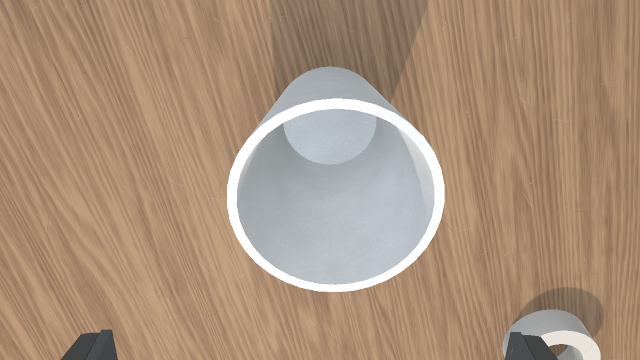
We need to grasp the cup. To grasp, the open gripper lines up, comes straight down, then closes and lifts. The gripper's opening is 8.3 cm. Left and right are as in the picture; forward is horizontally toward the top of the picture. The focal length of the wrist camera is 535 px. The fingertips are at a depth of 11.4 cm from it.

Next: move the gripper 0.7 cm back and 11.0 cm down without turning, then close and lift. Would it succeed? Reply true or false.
false

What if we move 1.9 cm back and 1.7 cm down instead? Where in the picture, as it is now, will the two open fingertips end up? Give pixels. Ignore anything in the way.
[151, 357] and [473, 359]
